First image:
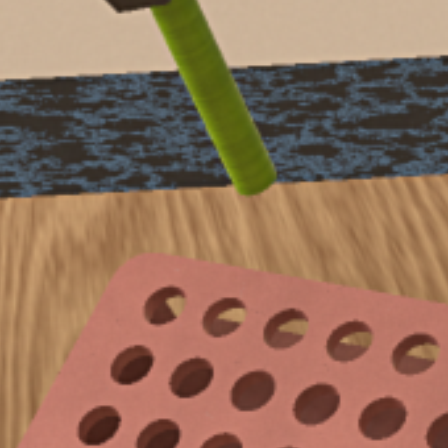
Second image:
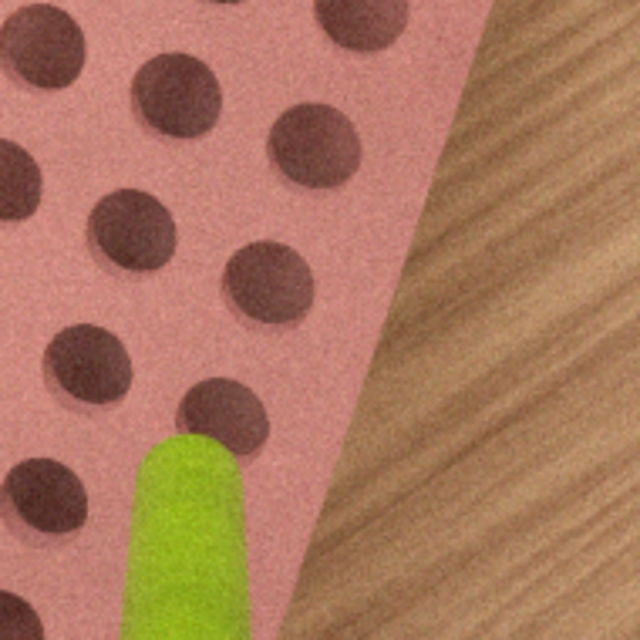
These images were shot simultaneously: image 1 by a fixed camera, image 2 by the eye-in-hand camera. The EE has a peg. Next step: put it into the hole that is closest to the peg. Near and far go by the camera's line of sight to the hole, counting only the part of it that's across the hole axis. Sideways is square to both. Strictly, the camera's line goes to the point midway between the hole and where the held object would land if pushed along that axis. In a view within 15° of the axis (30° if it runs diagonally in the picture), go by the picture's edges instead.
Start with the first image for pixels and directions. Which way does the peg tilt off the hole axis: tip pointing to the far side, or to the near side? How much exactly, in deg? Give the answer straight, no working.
9° to the near side
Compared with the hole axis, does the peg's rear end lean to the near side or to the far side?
Far side
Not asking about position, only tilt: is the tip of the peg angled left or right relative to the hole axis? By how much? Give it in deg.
5° left
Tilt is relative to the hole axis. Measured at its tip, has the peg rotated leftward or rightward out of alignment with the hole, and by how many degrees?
Leftward, 5°
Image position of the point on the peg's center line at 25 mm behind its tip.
(217, 98)
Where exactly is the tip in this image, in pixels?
(256, 180)
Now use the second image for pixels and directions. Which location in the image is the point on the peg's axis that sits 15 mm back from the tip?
(187, 560)
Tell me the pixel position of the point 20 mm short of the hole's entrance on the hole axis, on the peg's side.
(244, 337)
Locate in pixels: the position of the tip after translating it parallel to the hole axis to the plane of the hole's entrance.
(279, 288)
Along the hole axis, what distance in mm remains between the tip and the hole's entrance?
63.7 mm
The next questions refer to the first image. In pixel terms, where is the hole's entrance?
(349, 341)
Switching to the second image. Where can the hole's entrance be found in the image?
(267, 288)
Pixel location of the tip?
(189, 488)
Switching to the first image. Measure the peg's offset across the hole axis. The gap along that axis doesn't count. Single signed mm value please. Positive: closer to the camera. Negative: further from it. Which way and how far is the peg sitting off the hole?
-1.4
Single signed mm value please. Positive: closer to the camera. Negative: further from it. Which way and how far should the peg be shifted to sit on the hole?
1.4
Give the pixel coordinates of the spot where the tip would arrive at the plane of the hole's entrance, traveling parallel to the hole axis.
(350, 336)
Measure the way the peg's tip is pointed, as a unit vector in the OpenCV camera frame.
[0.40, 0.63, 0.67]
